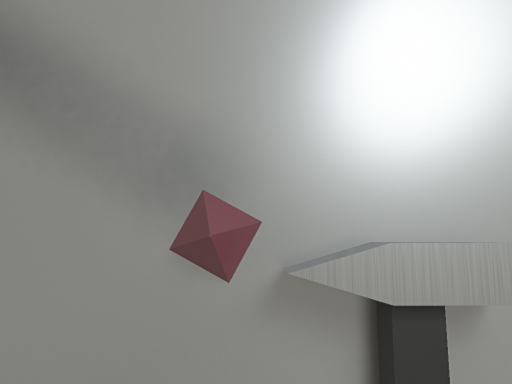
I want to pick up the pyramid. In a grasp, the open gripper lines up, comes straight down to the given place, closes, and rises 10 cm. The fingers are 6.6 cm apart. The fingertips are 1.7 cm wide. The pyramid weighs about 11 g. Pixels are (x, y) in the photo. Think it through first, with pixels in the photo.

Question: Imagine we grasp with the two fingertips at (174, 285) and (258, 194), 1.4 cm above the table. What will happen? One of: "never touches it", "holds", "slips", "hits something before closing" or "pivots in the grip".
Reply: Way in: clear.
The fingers overlap it by 0.9 cm from their tips.
They meet a corner or a slope.
That's too steep for friction to hold.
Answer: slips
